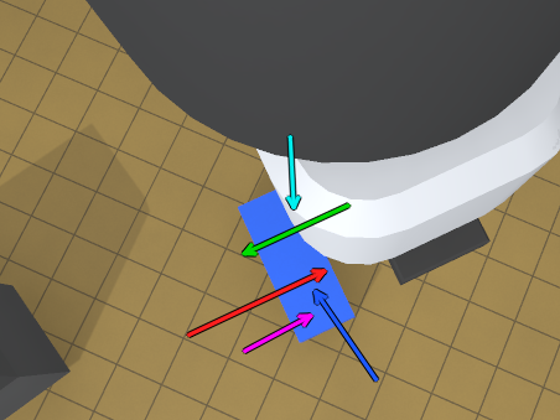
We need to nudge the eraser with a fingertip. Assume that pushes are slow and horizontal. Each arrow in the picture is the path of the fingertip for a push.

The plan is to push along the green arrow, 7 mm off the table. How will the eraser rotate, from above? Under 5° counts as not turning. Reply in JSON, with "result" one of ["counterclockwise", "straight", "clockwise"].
{"result": "counterclockwise"}
